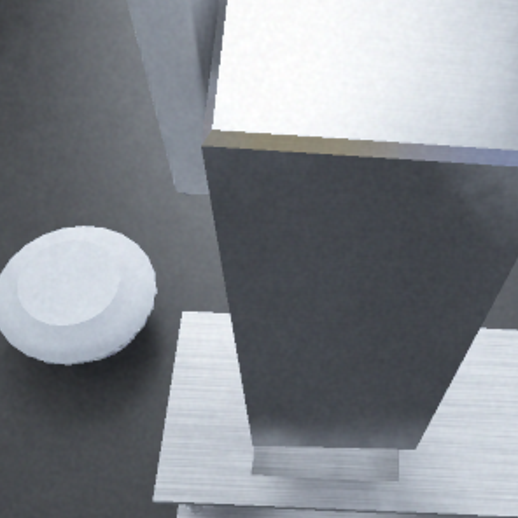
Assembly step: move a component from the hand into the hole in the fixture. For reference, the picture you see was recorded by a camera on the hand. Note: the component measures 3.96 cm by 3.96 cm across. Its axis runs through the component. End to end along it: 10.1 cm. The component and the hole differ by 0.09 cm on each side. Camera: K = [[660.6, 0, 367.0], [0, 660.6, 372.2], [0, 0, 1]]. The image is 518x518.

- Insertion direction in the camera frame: [-0.07, 0.39, 0.92]
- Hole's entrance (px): [329, 408]

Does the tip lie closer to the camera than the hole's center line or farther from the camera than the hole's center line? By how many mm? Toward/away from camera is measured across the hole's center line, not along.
Farther, 0.1 mm

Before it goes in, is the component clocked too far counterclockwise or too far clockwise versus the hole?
counterclockwise

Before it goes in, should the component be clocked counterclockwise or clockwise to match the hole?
clockwise

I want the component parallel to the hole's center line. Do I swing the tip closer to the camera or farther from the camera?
Farther
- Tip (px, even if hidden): [335, 375]
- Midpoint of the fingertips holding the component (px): [371, 156]

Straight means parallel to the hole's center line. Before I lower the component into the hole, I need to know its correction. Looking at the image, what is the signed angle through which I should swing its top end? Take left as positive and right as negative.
2°

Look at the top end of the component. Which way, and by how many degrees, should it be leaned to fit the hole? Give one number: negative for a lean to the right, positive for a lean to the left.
+2°

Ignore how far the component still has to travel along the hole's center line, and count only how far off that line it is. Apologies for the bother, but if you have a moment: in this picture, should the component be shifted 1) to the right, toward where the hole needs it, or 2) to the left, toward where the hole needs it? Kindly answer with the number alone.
2

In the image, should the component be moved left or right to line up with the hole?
Left
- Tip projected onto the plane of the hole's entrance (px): [333, 408]
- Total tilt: 3 degrees
